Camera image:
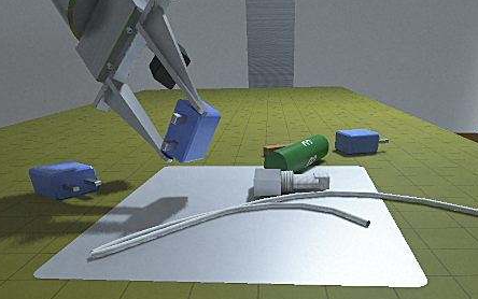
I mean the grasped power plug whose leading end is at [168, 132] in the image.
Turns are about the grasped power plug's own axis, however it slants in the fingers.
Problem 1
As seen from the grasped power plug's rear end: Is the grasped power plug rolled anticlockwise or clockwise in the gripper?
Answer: clockwise
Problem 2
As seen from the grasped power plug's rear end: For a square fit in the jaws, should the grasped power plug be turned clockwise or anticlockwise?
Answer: anticlockwise
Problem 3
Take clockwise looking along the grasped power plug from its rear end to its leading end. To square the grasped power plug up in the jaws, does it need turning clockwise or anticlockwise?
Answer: anticlockwise
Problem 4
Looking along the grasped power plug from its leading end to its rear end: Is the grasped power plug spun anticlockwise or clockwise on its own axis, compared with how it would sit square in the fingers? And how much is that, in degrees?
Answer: anticlockwise, 15 degrees
